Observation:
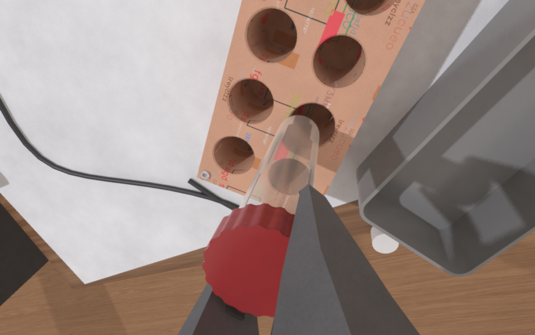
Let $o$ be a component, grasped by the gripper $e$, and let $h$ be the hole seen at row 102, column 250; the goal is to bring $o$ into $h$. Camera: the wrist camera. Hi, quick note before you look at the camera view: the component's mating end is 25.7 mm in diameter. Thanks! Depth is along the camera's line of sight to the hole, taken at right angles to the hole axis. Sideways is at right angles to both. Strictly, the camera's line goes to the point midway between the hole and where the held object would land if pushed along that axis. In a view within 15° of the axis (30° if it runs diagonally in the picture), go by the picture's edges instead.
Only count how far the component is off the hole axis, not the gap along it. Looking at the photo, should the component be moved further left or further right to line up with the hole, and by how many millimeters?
Further left, 35 mm
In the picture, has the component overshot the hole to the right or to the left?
It has overshot to the right.
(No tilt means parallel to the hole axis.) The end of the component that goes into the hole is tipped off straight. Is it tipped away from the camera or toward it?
away
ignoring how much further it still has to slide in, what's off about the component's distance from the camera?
it's too far
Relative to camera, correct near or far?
Near
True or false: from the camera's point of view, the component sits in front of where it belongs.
False
